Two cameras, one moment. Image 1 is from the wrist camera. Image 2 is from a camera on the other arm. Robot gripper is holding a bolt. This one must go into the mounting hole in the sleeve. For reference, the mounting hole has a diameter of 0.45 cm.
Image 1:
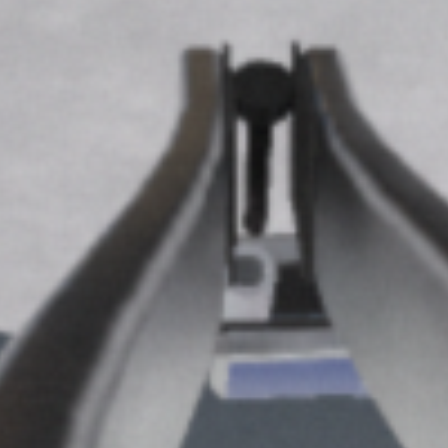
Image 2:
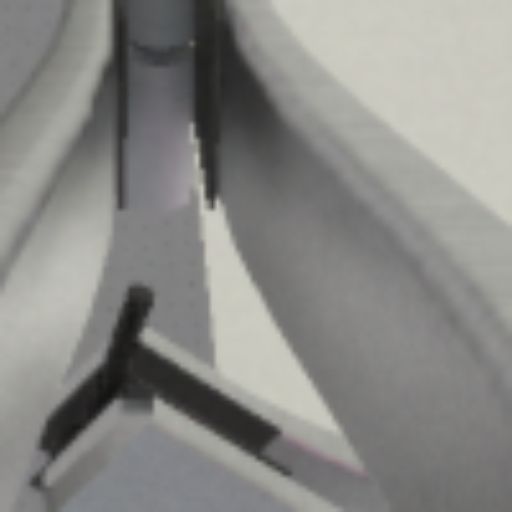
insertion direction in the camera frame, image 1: [-0.05, 0.48, 0.88]
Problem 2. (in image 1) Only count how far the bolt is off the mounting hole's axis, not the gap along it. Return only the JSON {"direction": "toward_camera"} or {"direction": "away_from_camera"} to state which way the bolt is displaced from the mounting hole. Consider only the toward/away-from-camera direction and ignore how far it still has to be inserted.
{"direction": "away_from_camera"}
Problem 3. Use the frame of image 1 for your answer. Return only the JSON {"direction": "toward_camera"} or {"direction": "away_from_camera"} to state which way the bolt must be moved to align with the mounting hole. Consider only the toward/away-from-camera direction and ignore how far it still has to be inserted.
{"direction": "toward_camera"}
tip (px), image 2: (141, 291)
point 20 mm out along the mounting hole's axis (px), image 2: (149, 362)
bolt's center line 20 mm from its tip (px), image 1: (261, 106)
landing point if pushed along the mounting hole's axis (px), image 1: (249, 263)
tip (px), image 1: (254, 226)
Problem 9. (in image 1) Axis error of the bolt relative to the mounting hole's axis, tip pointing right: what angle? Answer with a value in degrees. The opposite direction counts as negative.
3
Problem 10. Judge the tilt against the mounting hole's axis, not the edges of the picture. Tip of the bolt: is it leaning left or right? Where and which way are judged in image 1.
Right.
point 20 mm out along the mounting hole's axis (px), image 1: (256, 200)
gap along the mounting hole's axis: 11.0 mm
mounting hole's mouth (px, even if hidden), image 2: (154, 194)
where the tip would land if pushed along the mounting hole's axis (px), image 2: (144, 196)
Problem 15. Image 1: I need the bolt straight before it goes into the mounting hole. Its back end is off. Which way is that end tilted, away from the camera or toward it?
Away from the camera.
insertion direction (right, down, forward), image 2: [0.00, -0.93, -0.37]
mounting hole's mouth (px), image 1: (247, 270)
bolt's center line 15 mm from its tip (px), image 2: (102, 406)
